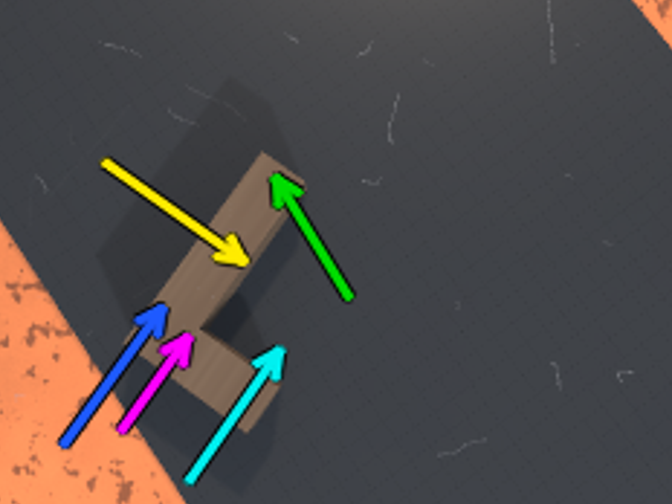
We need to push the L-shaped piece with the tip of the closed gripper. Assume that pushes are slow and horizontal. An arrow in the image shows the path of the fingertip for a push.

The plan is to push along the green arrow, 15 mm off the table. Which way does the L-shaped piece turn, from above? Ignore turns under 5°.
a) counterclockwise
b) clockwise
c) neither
a
